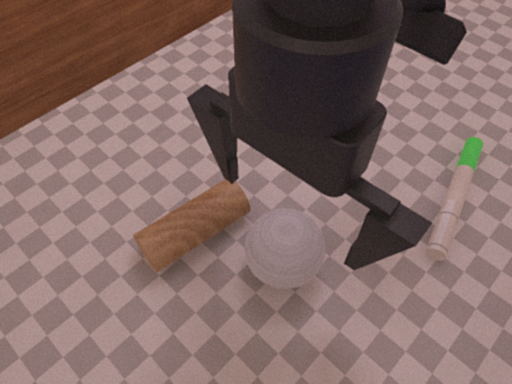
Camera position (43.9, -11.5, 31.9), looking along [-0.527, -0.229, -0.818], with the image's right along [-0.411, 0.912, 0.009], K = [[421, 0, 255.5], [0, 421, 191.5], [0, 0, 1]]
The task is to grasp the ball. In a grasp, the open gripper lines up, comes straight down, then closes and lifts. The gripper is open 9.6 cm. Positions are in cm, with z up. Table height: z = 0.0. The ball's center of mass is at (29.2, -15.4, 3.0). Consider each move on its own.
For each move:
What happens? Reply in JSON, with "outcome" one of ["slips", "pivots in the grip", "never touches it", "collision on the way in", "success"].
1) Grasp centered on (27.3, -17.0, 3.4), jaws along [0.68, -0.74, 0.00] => {"outcome": "slips"}
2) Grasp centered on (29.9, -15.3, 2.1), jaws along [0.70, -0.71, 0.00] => {"outcome": "success"}
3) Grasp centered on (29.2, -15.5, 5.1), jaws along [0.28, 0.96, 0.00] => {"outcome": "slips"}
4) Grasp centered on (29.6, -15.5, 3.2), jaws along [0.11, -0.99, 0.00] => {"outcome": "success"}
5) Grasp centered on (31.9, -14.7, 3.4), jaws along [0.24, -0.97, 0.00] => {"outcome": "slips"}
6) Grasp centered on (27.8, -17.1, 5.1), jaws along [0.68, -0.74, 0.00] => {"outcome": "slips"}
